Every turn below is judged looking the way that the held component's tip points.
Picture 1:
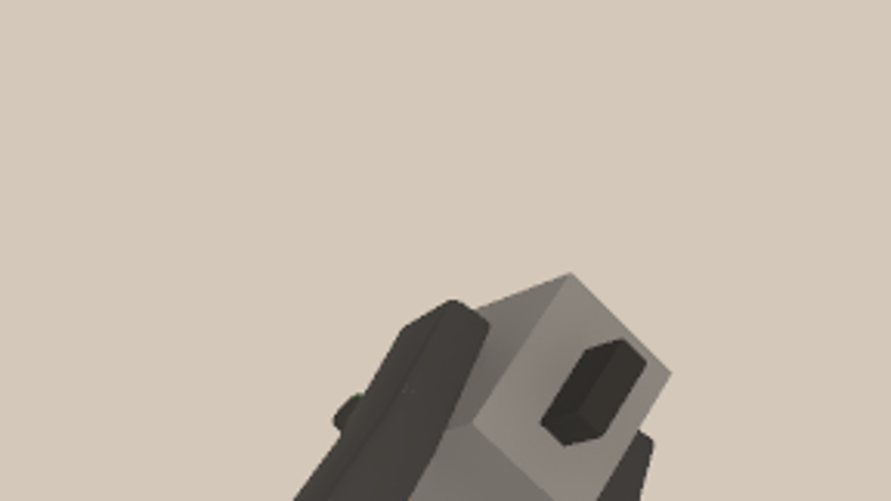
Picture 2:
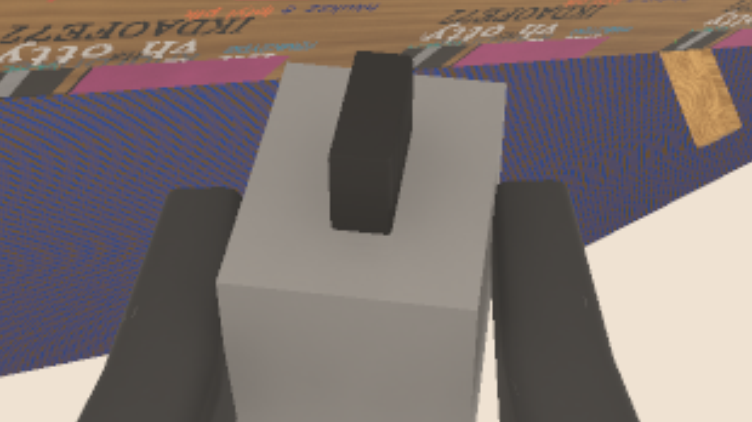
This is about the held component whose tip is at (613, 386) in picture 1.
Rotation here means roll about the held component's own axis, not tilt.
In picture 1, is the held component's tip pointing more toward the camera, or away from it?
toward
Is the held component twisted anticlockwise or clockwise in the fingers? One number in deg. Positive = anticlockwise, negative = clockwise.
8
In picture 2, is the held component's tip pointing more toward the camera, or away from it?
toward
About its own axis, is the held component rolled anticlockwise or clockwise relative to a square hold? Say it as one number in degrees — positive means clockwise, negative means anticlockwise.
-8
